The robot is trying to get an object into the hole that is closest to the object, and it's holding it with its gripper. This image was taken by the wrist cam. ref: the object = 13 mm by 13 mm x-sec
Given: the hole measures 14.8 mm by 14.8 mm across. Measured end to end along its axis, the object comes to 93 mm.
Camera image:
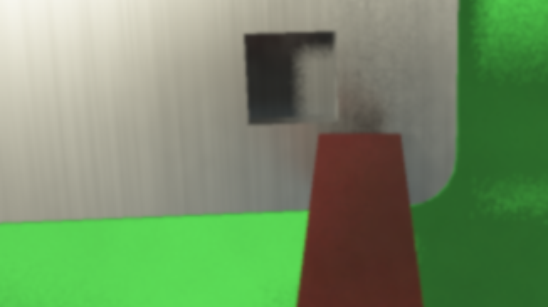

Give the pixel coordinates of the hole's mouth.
[291, 78]
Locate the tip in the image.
[359, 172]
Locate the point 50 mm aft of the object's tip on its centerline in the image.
[359, 290]
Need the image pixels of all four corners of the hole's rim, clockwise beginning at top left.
[243, 33], [335, 30], [338, 122], [248, 125]
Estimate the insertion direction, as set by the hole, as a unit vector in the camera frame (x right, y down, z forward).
[-0.10, -0.35, 0.93]
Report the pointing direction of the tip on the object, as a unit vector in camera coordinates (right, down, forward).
[0.00, -0.40, 0.92]
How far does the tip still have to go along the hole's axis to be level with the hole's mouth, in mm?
Hard to tell when looking along the axis: about 7 to 27 mm. A look from the side would help.
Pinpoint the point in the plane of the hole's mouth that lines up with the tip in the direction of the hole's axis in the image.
[354, 159]
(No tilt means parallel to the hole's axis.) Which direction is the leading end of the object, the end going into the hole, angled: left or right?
right
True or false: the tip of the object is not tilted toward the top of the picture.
False
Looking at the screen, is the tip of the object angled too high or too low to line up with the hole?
Too high
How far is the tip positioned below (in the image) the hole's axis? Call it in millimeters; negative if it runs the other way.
13.7
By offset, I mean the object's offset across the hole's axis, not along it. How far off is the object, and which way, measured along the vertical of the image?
13.7 mm toward the bottom
